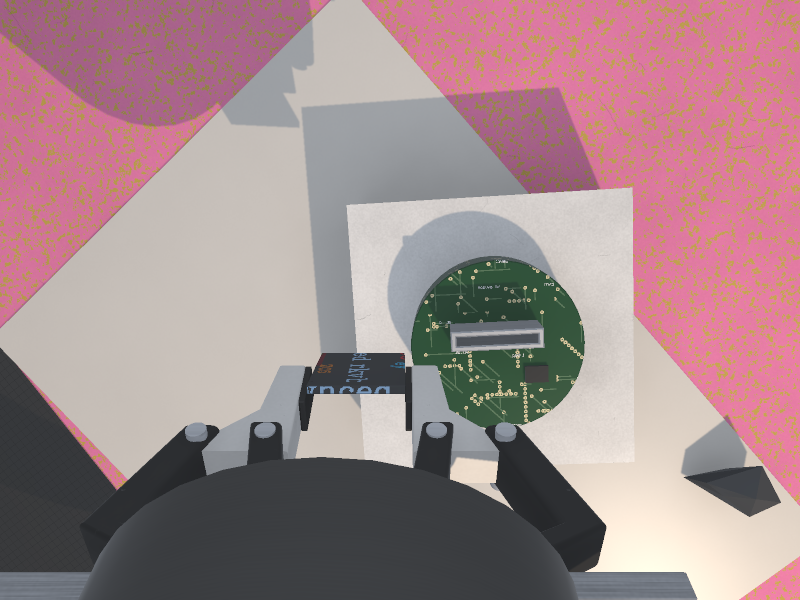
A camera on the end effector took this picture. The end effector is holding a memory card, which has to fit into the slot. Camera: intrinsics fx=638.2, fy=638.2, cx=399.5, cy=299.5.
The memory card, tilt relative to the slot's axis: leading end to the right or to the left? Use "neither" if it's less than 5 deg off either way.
neither
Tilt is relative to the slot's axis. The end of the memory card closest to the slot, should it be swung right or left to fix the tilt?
It should be swung right.
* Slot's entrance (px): (497, 340)
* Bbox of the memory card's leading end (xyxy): [322, 352, 404, 359]
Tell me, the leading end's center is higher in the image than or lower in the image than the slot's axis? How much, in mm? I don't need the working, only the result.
Lower, 3.1 mm
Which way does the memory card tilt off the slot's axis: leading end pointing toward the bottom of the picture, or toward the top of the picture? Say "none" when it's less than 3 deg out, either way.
none
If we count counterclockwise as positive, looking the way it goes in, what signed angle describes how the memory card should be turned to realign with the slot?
3°
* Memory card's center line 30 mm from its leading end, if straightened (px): (349, 385)
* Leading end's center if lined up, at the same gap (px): (500, 347)
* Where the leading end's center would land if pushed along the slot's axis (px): (367, 348)
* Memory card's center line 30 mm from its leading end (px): (356, 387)
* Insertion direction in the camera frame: [0.06, -0.15, 0.99]
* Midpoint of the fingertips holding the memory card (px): (359, 380)
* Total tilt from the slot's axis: 4 deg
